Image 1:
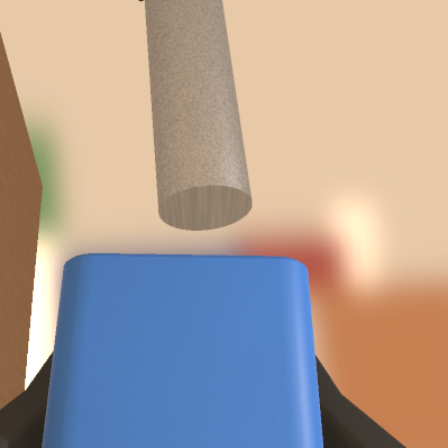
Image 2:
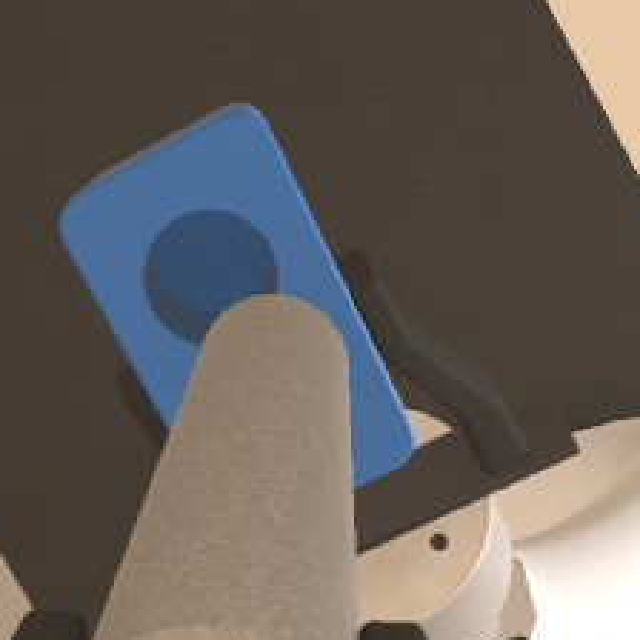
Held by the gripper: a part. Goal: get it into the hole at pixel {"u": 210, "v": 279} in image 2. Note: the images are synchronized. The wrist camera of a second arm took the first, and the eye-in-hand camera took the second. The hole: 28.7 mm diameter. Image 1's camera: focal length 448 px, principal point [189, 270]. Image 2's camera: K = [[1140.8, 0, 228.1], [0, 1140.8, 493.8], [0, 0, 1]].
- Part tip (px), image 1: [205, 210]
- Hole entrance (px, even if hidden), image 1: [183, 326]
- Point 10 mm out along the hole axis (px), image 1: [184, 294]
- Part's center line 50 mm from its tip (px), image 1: [191, 77]
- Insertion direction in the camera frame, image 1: [-0.01, 0.93, -0.36]
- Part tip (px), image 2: [273, 367]
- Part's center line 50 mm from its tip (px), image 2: [257, 469]
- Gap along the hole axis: 31.5 mm
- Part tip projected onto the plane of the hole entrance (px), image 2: [268, 330]
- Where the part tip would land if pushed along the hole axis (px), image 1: [205, 312]

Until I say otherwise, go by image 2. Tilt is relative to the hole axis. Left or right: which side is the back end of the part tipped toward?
Left

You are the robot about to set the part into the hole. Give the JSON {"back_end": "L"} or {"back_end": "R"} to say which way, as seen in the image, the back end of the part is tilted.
{"back_end": "L"}

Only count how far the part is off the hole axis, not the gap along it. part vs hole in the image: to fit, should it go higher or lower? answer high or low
high

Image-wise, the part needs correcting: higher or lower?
Higher

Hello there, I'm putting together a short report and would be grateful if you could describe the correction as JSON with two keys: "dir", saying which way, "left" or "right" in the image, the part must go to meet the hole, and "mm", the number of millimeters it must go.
{"dir": "left", "mm": 12.3}

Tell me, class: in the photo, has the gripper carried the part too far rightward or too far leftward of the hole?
It has carried it too far rightward.

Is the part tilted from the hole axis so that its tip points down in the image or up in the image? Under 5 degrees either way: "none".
none

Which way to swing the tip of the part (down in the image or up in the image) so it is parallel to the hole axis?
Down

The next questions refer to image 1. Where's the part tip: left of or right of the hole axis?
Right

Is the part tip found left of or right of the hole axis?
Right
